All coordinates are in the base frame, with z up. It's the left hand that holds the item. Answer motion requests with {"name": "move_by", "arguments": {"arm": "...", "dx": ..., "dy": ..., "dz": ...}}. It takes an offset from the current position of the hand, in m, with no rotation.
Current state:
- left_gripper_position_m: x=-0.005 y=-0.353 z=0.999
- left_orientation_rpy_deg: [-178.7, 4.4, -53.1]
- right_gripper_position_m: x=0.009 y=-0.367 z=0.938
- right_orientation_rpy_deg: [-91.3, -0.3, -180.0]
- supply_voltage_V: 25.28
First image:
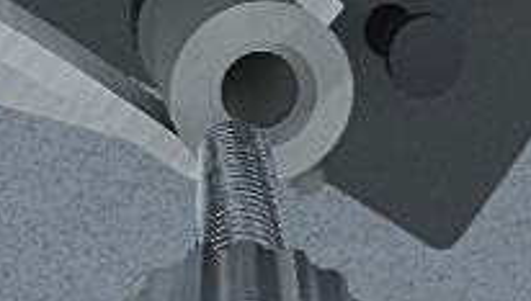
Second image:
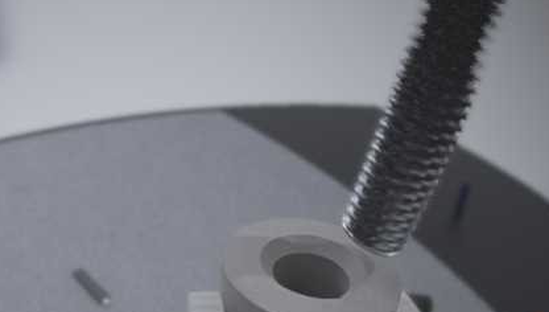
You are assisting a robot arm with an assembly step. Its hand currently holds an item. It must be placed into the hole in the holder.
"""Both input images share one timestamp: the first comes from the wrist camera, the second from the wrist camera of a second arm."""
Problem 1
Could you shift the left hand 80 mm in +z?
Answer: {"name": "move_by", "arguments": {"arm": "left", "dx": 0.000, "dy": 0.000, "dz": 0.080}}
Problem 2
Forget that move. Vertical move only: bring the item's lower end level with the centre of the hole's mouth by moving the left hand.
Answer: {"name": "move_by", "arguments": {"arm": "left", "dx": 0.000, "dy": 0.000, "dz": -0.005}}
